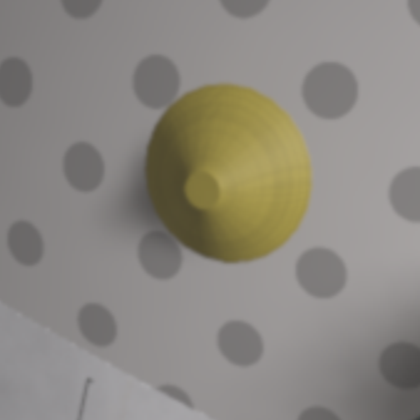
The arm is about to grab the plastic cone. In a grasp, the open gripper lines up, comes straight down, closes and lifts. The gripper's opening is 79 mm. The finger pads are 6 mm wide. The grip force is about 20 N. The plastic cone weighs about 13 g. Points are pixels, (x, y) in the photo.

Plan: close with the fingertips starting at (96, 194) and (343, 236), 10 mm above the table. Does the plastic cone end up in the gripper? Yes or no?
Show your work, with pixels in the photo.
Way in: clear.
The fingers overlap it by 6 mm from their tips.
They meet a corner or a slope.
That's too steep for friction to hold.
Answer: No
